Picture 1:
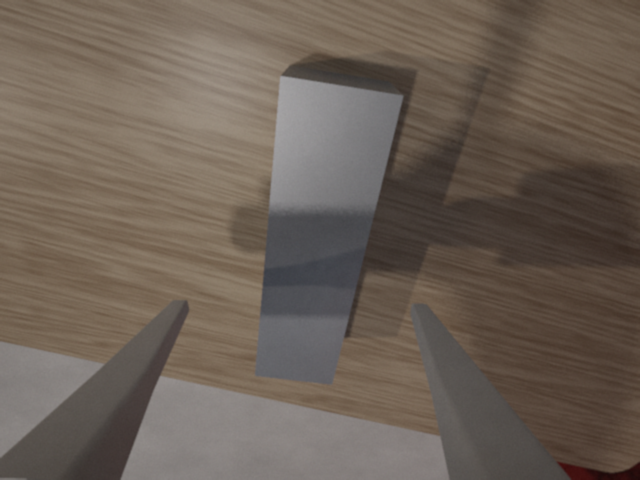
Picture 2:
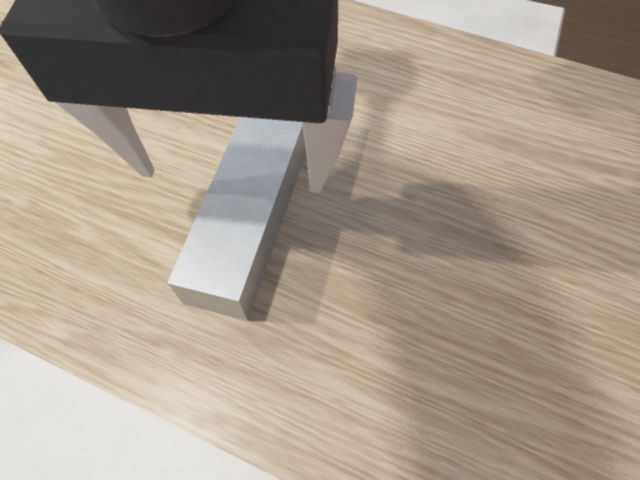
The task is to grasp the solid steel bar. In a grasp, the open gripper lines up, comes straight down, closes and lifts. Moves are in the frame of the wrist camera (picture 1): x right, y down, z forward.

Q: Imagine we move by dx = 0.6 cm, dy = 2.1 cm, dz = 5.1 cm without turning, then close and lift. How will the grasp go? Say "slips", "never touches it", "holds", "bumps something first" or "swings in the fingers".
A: swings in the fingers

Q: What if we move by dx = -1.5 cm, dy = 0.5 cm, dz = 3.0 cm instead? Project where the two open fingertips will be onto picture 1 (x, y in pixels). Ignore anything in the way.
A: [178, 304] and [362, 307]

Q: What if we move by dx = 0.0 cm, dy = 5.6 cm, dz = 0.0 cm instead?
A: [188, 448] and [410, 453]

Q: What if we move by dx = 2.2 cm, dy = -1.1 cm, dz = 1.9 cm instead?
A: [253, 273] and [450, 275]

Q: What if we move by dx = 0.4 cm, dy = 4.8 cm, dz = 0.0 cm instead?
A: [197, 427] and [420, 431]
